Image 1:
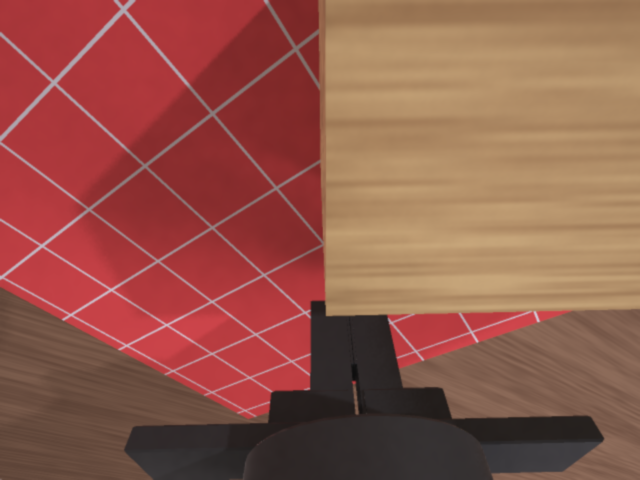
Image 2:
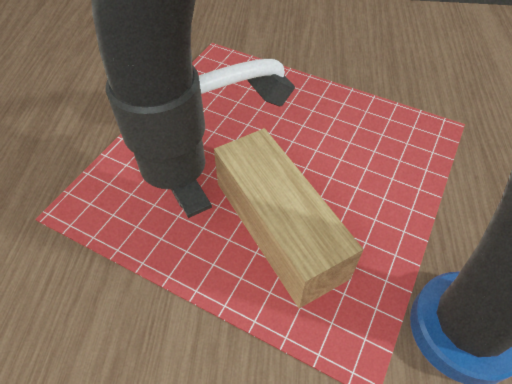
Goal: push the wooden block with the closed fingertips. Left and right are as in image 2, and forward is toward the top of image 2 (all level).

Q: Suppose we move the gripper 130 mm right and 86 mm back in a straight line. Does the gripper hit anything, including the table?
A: Yes
